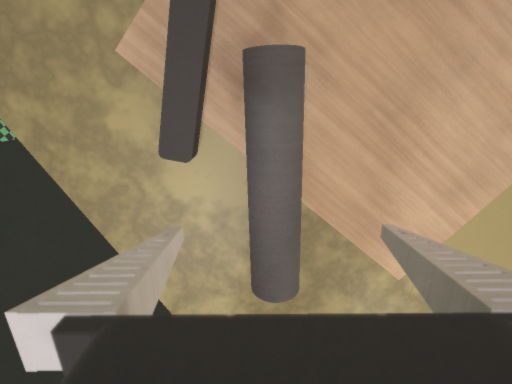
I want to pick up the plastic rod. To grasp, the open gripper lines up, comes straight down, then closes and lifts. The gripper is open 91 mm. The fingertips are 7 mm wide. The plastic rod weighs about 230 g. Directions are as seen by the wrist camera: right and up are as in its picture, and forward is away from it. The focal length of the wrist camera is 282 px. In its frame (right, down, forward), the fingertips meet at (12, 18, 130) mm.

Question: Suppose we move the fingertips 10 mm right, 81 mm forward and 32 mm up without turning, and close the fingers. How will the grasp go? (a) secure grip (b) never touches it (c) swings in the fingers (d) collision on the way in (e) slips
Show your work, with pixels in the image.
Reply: Open fingertips: (223, 174) and (345, 172)
Their height above the table: 25 mm
Way in: clear.
The fingers overlap it by 17 mm from their tips.
Width at the pads: 40 mm
Once gripped, the pads press on it about 10° from head-on.
Weight: about 230 g
Center of mass: (274, 184), 9 mm horizontally from the middle of where it's gripped
The pads can hold that.
Answer: a

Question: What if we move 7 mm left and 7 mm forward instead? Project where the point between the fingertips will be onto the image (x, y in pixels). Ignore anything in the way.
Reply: (266, 229)

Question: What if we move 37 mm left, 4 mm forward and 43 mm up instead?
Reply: (202, 140)
